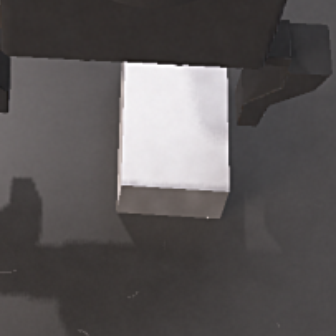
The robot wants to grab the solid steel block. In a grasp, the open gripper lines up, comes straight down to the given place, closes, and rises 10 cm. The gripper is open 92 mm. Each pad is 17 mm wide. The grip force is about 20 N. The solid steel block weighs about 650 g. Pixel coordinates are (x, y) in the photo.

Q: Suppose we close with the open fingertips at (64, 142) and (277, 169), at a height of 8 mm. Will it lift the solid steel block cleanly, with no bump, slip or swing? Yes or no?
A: Yes
